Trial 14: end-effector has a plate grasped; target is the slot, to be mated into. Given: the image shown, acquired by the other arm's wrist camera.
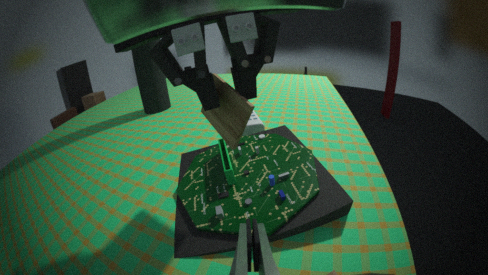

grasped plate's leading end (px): (216, 128)
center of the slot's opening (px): (223, 152)
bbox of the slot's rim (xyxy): [218, 138, 230, 170]
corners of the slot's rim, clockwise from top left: (218, 139), (222, 138), (230, 169), (225, 170)
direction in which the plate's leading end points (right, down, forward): [-0.35, 0.77, 0.54]
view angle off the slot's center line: 57°
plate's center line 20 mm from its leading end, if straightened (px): (209, 105)
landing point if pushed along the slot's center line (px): (224, 156)

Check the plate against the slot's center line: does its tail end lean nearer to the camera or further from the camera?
nearer

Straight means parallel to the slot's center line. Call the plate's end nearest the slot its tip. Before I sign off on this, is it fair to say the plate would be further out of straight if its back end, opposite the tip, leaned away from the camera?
No

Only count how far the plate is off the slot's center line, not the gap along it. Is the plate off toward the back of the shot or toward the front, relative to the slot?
Toward the front

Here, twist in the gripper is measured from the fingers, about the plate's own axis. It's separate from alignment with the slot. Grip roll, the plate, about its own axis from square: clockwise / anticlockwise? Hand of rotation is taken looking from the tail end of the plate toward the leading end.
anticlockwise

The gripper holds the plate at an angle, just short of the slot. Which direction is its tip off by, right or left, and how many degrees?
Left, 29 degrees

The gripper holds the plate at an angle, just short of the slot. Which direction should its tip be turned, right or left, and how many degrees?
Right, 29 degrees

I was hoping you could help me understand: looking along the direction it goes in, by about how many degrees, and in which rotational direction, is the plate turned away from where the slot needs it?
26° counterclockwise

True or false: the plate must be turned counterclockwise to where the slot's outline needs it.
False
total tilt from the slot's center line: 32°
